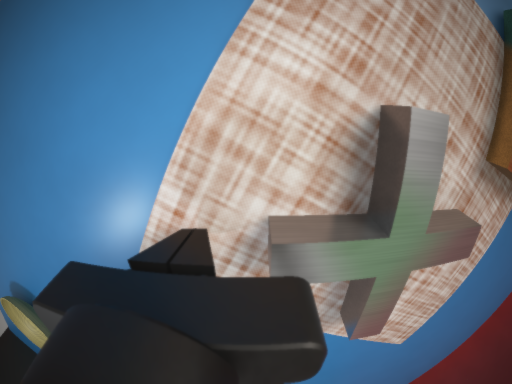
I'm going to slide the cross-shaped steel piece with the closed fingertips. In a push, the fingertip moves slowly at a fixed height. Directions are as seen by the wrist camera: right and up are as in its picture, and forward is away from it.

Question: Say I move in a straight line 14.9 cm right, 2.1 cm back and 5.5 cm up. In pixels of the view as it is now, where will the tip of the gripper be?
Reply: (429, 150)

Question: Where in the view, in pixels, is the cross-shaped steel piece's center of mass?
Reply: (390, 242)

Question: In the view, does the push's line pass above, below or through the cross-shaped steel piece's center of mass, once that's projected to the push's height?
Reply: Above it

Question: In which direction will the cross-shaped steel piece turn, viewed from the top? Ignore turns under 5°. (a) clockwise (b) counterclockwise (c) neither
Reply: a
